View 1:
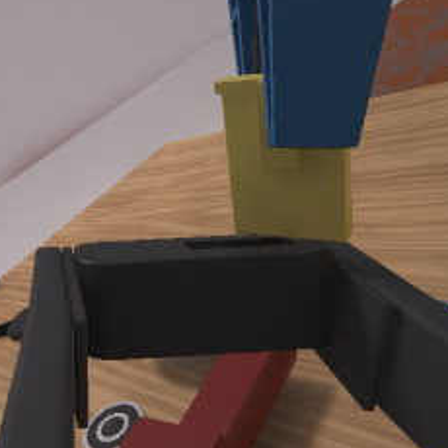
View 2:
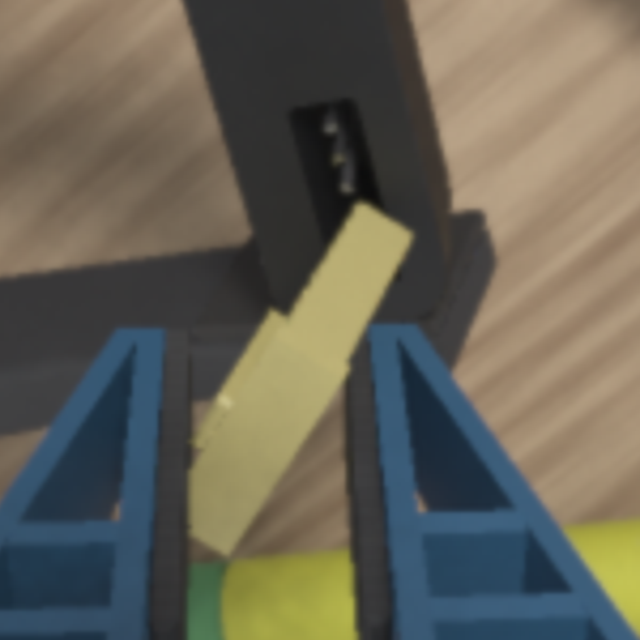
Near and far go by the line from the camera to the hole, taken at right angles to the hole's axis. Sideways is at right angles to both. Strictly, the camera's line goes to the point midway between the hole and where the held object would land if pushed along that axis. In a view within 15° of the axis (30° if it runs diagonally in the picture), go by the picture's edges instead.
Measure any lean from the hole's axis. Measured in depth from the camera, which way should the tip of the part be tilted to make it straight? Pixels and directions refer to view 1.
Toward the camera
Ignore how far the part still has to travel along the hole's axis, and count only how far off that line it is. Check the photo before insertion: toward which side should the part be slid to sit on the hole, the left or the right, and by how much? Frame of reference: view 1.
The left, 8.6 mm
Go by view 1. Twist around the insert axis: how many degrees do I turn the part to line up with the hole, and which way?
41°, counterclockwise
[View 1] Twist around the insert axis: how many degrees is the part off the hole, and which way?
41°, clockwise
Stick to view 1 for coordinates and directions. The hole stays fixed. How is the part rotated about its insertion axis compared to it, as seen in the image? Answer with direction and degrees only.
clockwise 41 degrees
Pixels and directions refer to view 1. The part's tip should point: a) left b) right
a
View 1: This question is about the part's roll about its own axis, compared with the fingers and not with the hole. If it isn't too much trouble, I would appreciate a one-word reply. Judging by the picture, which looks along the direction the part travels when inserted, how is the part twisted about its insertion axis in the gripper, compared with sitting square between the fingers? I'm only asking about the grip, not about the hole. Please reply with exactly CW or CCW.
CW
